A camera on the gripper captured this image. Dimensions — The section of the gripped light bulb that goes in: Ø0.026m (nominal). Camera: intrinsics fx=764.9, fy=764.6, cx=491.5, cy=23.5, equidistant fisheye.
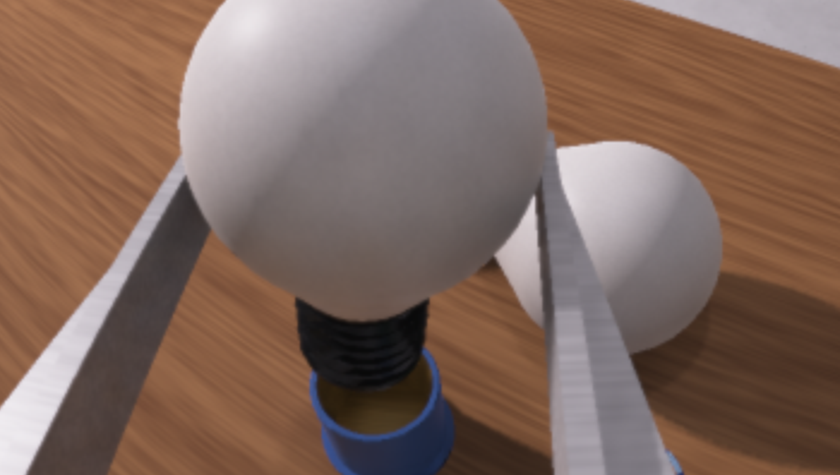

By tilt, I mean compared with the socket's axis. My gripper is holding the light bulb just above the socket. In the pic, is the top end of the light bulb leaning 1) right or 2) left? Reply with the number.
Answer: 1
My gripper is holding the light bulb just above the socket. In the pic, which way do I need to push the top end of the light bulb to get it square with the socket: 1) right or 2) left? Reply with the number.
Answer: 2
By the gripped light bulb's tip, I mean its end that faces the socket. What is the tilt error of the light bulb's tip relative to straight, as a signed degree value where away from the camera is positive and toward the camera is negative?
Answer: -2.3°
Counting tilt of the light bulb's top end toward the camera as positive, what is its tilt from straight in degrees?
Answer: -2.3°
